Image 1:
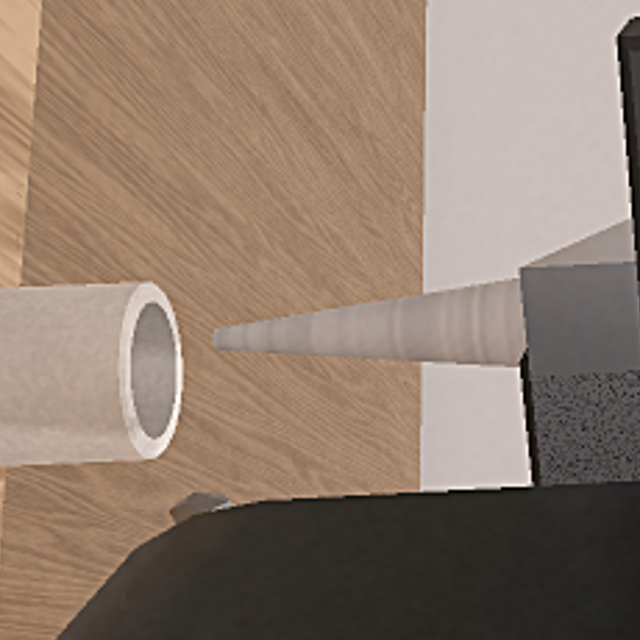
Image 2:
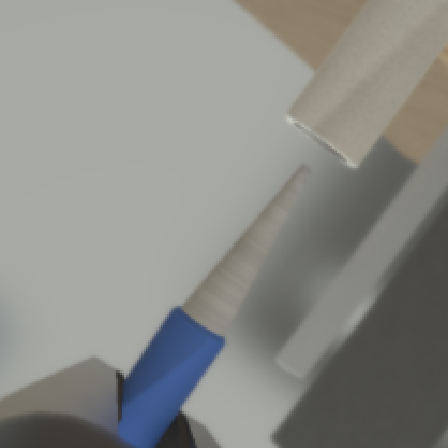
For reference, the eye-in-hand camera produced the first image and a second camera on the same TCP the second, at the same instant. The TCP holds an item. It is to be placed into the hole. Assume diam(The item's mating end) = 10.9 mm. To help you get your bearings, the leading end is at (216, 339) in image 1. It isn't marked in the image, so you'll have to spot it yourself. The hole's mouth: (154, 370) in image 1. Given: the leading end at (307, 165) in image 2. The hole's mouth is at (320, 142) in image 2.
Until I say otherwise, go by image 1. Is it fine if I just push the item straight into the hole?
No. Swing the item's tail end 3° away from the camera, pivoting on its leading end. Shift the item 3 mm down in the image and 4 mm towards the camera. Then guide it straight in.
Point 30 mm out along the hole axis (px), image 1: (455, 357)
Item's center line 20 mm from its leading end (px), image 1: (410, 328)
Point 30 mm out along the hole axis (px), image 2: (232, 262)
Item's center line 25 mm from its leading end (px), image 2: (239, 266)
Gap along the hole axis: 5 mm
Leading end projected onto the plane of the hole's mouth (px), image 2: (321, 146)
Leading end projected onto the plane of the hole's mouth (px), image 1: (166, 341)

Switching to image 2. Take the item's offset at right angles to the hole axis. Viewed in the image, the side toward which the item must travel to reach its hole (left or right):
Left
